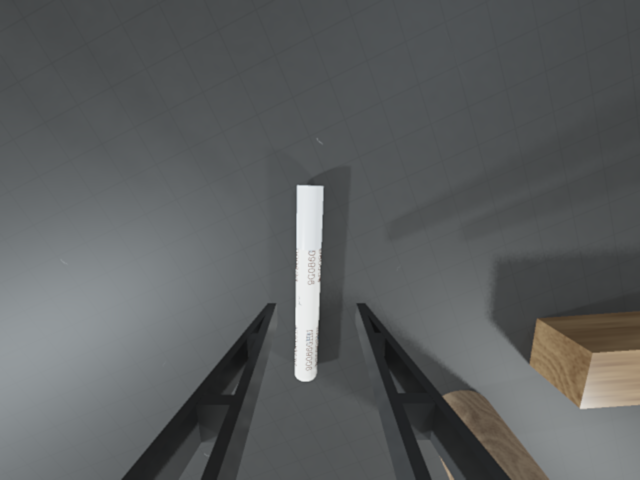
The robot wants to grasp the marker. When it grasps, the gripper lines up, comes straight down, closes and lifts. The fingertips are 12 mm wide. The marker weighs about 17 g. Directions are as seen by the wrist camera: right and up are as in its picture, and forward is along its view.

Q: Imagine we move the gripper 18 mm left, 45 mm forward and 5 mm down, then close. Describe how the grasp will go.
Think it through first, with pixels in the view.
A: Open fingertips: [263, 301] and [321, 301]
Their height above the table: 6 mm
Way in: clear.
The fingers overlap it by 10 mm from their tips.
Width at the pads: 16 mm
Once gripped, the pads press on it head-on.
Weight: about 17 g
Center of mass: [307, 288], 12 mm horizontally from the middle of where it's gripped
The pads can hold that.
Answer: It's held firmly, and lifts cleanly.
